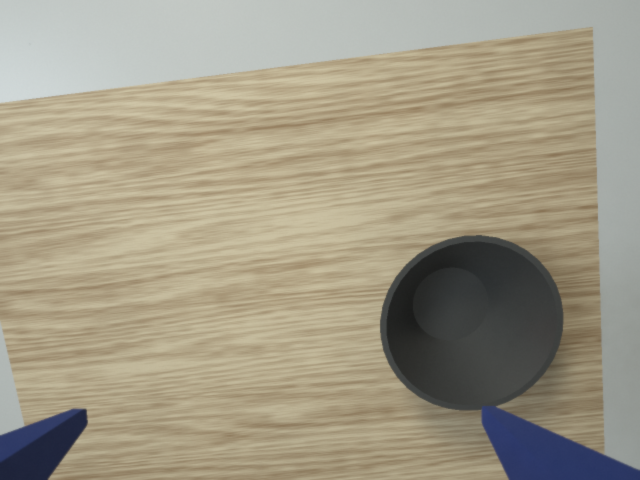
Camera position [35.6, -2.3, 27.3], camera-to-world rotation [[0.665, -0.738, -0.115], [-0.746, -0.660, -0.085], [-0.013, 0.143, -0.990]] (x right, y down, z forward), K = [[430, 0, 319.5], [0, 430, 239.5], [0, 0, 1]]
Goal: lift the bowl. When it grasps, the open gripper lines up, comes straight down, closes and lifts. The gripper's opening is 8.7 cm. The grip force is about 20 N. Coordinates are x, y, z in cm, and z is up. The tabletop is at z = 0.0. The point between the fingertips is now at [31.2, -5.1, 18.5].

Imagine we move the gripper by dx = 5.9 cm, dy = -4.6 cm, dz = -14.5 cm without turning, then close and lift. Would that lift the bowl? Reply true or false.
false

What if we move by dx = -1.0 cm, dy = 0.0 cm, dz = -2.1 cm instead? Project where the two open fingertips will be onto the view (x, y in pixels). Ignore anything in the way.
[107, 399] and [428, 397]

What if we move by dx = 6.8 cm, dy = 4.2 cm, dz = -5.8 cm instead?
[207, 94] and [473, 90]

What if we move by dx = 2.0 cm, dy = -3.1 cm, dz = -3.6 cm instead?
[271, 370] and [559, 368]

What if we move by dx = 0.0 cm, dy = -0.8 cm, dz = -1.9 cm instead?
[151, 396] and [478, 394]
